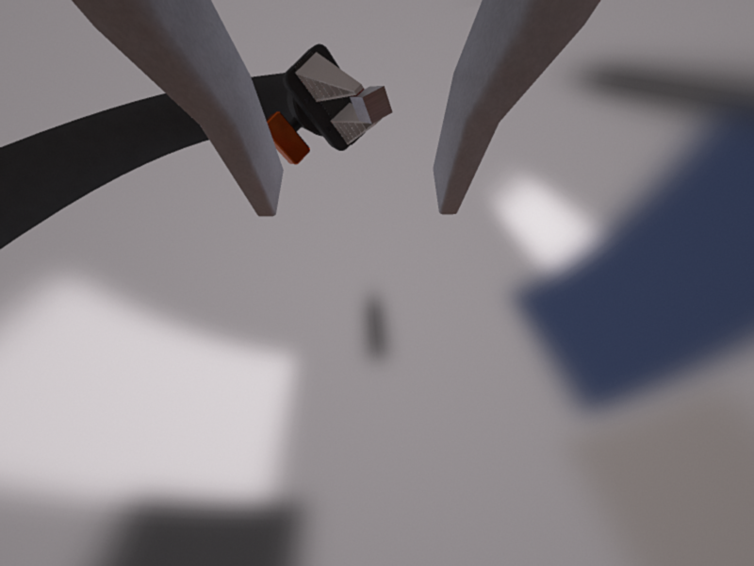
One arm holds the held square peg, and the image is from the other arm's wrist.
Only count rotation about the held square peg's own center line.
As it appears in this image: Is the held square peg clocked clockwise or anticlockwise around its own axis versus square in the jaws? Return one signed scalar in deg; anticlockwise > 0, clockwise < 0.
-14
